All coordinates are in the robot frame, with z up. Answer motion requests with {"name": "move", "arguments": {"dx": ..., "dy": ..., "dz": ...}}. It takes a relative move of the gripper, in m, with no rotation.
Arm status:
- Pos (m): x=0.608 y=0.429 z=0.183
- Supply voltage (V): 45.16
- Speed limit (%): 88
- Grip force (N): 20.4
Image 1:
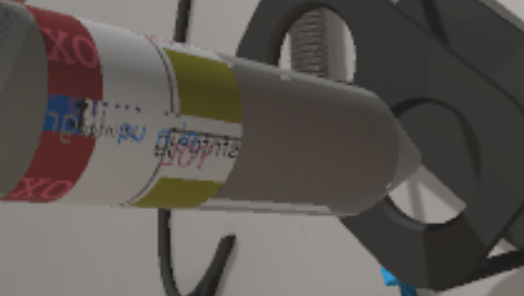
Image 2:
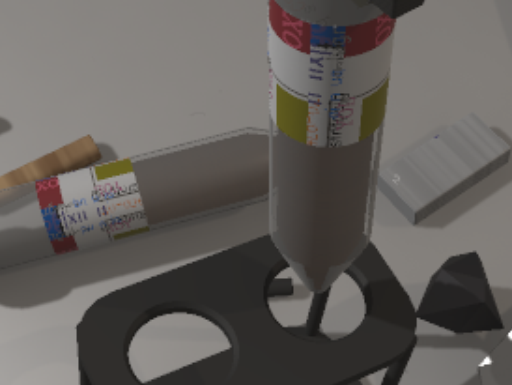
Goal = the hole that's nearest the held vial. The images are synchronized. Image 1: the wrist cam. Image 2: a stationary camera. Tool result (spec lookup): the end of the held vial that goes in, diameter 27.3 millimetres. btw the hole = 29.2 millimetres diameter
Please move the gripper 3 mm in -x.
{"name": "move", "arguments": {"dx": -0.003, "dy": 0.000, "dz": 0.000}}
